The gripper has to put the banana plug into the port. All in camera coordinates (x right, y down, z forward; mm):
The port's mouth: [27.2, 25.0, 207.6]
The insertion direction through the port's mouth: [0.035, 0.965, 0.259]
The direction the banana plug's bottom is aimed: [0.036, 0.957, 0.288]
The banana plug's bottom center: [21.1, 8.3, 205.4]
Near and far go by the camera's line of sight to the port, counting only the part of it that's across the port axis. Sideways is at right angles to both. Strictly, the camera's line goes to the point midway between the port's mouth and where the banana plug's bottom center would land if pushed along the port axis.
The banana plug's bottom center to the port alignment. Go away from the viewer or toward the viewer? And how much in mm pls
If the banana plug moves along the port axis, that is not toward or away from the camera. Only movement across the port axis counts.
Toward, 1.5 mm
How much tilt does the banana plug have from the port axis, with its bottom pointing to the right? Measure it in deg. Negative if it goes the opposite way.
-0.1
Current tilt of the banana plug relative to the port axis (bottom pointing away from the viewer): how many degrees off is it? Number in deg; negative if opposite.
1.7
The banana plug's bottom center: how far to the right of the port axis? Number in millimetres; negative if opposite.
-5.8
